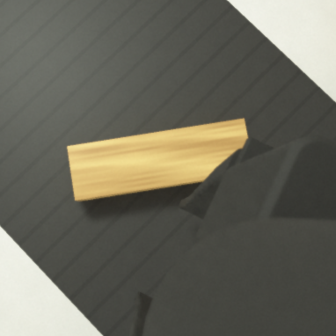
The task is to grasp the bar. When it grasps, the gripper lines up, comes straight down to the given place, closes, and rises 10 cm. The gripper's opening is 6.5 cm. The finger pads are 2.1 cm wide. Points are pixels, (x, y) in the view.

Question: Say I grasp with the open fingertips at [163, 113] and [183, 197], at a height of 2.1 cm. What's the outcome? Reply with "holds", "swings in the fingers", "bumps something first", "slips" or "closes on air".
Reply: holds
